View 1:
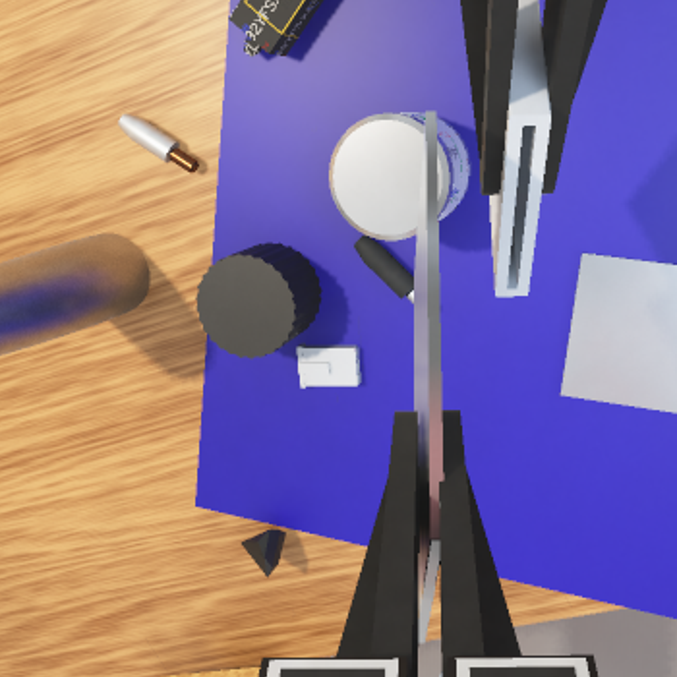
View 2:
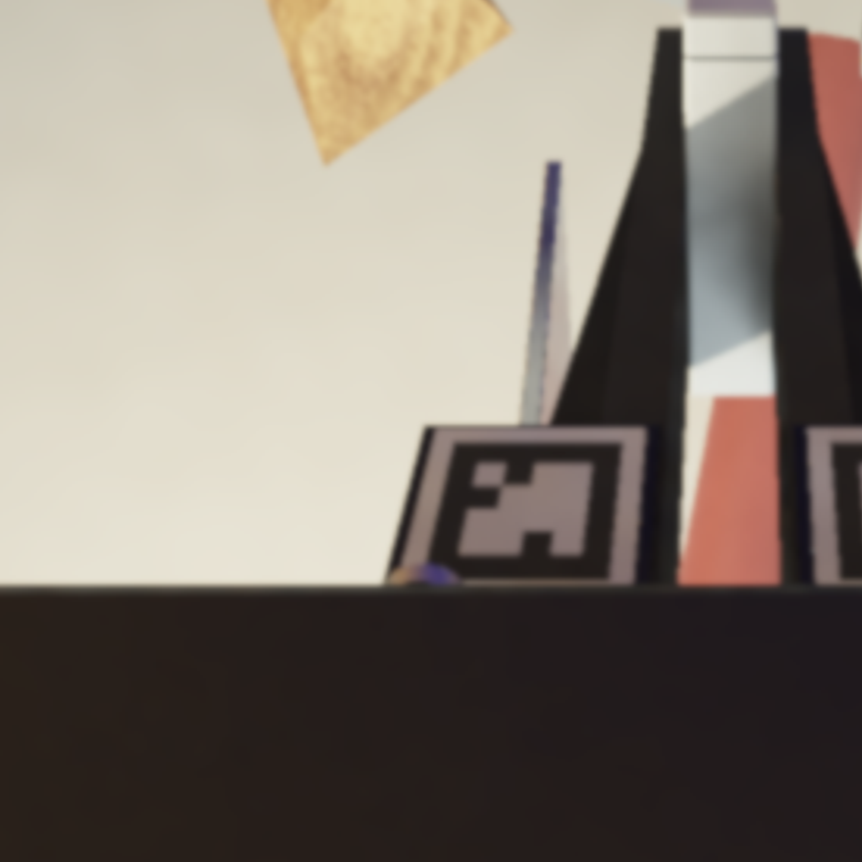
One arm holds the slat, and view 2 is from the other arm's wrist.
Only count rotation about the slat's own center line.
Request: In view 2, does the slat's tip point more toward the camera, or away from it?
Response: toward
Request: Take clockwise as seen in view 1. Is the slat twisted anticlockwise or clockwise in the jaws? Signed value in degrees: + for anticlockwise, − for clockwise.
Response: -4
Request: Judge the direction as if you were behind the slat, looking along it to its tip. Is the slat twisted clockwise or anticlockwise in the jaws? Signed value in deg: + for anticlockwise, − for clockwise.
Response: -4
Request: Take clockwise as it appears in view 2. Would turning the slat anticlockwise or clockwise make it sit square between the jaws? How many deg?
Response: 4° clockwise
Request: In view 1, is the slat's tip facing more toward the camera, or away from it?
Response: away
